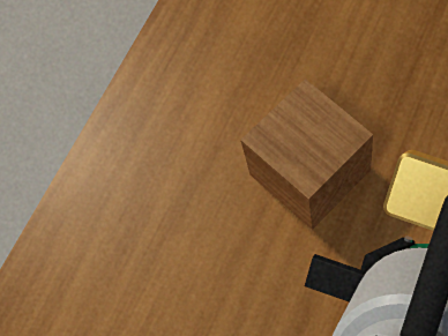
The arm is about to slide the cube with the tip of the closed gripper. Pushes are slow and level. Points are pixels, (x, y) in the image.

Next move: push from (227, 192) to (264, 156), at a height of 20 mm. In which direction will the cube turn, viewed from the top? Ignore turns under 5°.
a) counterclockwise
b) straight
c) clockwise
c
